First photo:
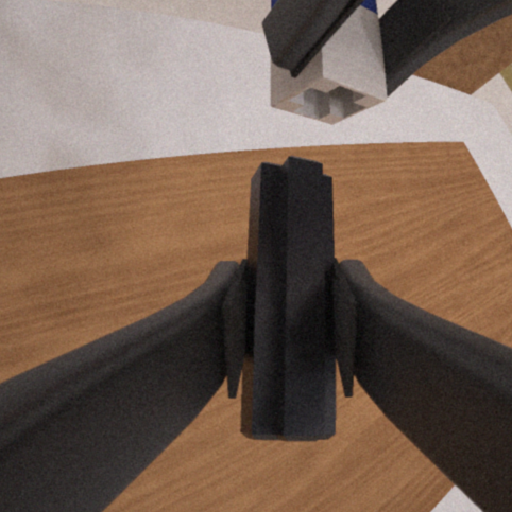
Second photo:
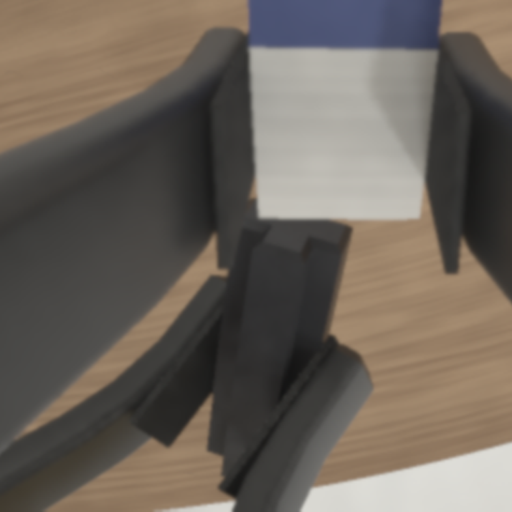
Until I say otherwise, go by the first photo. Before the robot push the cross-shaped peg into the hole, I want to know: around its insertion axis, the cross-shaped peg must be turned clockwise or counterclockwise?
Clockwise
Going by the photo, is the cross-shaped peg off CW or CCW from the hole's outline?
It's off 15° CCW.
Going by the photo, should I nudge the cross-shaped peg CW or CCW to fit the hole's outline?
Nudge it 15° CW.
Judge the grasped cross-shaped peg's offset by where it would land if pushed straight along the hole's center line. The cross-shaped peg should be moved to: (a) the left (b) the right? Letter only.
b
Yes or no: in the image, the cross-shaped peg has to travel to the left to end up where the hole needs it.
No
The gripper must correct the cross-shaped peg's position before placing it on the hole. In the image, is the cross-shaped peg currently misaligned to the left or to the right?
To the left
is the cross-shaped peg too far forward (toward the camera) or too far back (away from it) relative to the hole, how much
too far back, 2 mm
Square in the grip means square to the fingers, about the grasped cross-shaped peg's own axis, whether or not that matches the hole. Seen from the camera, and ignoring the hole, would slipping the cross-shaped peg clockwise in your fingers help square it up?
No
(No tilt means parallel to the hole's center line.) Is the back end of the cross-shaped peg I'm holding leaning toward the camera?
Yes.
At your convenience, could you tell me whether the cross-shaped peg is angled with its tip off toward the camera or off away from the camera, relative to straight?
Away
